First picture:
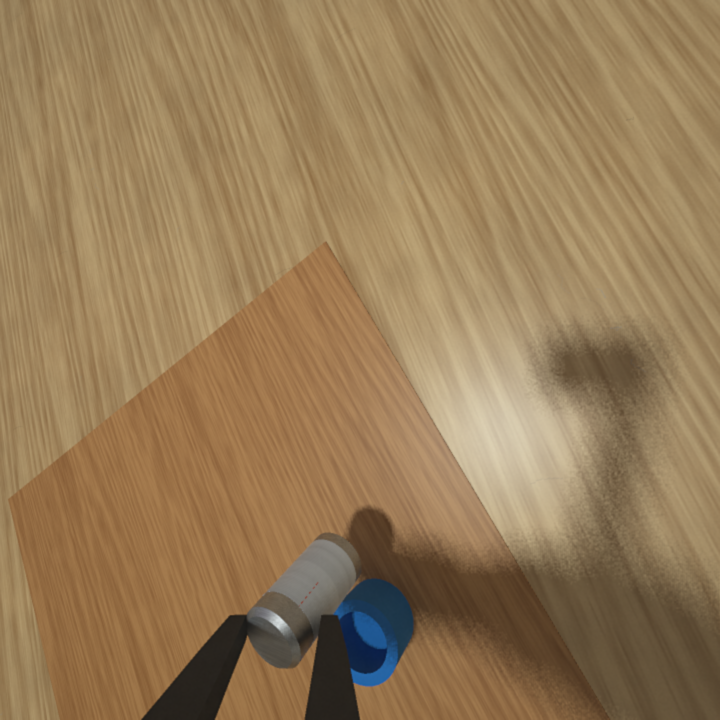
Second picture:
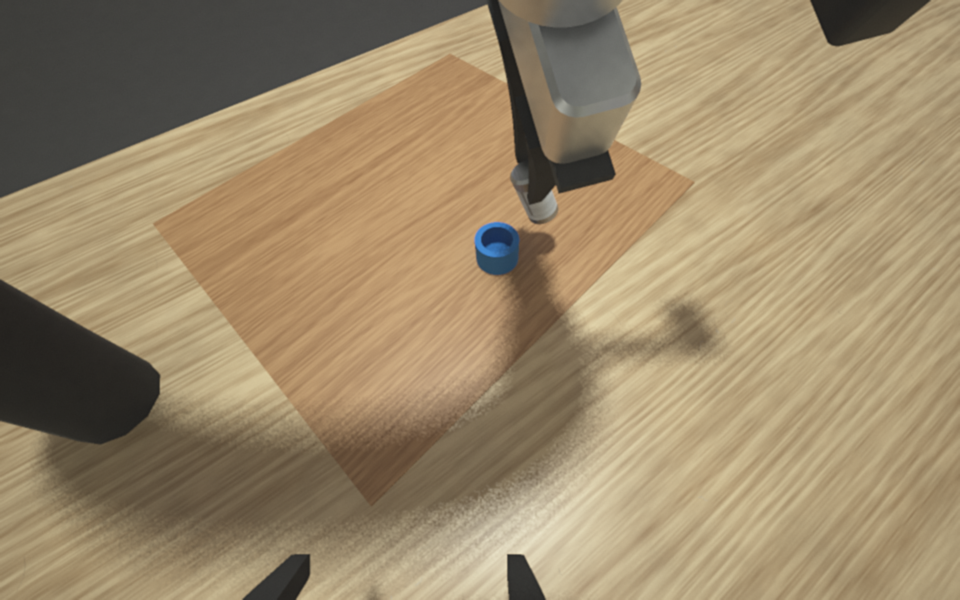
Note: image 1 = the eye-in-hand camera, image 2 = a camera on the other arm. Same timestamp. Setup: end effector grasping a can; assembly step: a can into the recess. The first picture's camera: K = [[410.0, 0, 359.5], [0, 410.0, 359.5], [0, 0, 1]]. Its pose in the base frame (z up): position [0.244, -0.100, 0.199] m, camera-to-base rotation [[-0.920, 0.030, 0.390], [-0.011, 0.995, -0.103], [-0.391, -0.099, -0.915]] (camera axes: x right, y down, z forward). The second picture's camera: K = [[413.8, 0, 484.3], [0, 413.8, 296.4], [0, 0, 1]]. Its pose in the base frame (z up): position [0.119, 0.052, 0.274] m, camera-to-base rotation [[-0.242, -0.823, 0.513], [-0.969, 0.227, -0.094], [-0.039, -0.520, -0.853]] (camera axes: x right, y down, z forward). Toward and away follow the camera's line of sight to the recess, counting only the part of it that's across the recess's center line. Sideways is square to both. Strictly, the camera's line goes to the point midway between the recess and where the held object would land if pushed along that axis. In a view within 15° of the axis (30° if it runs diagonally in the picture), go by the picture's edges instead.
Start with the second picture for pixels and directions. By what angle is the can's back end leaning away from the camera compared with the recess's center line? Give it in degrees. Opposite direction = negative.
0
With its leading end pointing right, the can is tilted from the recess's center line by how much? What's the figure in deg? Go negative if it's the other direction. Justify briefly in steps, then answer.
Leading end at (544, 214)
30 mm back along its center line: (531, 186)
If it were straight, that would be at (547, 184)
The difference has a component of 15.4 px left
At about 1.42 px/mm, that's 15.4 / 1.42 = 10.8 mm
Its back end leans asin(10.8 / 30) = 21° that way, so its leading end points right
Answer: +21
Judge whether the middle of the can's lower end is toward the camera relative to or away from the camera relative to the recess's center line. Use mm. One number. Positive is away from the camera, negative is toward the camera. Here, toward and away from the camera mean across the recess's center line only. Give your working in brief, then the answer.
The second picture: leading end at (544, 214), recess at (496, 239)
The first picture: leading end at (339, 554), recess at (360, 642)
Let g be the gap along the axis, d the offset away from the second picture's camera, and s the offset to the right in the second picture
s ≈ 35.2 mm
In the second picture it looks 18.0 mm out along the axis: 0.63 g + 0.77 d - 0.07 s = 18.0
In the first picture it looks -27.1 mm across the axis (right is positive): -0.96 d - 0.28 s = -27.1
Solving: g = 10.5 mm, d = 18.0 mm
Answer: +18.0
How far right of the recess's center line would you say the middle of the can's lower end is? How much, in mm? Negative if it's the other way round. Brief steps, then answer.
Leading end at (544, 214), recess at (496, 239)
Gap along the axis ≈ 10.4 mm
Pushed straight in, it lands at (542, 223)
Its miss has a component of 45.2 px right
Scale that way ≈ 1.29 px/mm
Offset = 45.2 / 1.29 = 35.0 mm
Answer: +35.0
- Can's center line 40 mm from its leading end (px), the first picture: (278, 629)
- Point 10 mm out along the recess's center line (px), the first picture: (350, 655)
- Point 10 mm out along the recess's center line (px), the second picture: (496, 230)
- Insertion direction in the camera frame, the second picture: [0.04, 0.52, 0.85]
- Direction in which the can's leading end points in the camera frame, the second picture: [0.40, 0.51, 0.76]
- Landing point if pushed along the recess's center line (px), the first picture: (349, 546)
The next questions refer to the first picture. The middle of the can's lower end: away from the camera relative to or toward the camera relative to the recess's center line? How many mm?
Toward, 25.3 mm
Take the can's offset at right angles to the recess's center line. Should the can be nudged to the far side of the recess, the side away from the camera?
Yes
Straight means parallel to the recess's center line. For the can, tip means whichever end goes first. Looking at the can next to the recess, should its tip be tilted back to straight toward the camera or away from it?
Its tip should be tilted back away from the camera.
